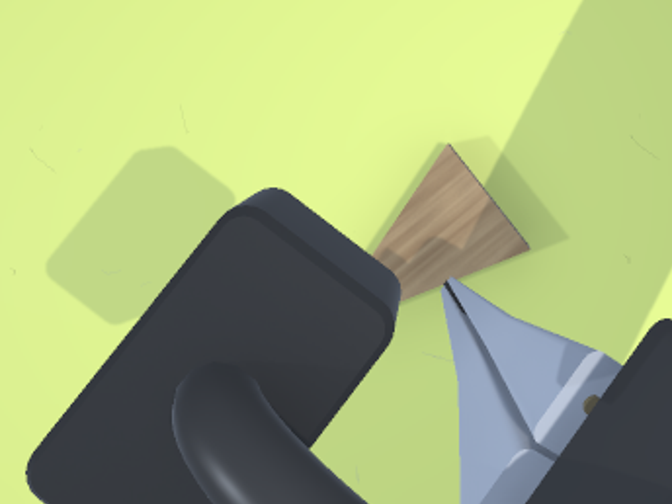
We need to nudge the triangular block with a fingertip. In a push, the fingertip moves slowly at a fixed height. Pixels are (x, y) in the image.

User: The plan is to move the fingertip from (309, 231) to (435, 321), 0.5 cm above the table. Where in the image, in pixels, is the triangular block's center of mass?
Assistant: (434, 239)

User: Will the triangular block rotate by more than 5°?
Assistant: Yes.
